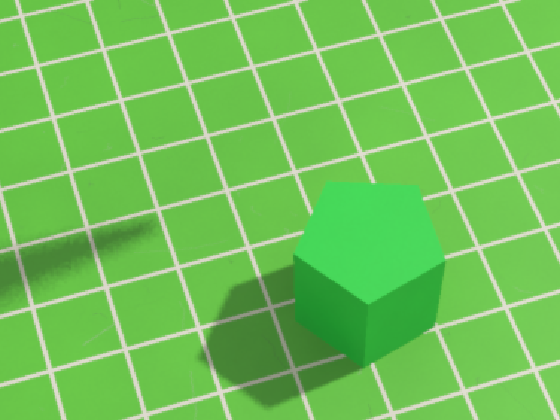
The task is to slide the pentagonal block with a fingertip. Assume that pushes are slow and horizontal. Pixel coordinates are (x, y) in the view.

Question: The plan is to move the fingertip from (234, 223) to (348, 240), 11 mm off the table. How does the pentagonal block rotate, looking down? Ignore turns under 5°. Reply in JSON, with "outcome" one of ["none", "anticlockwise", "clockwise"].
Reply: {"outcome": "clockwise"}
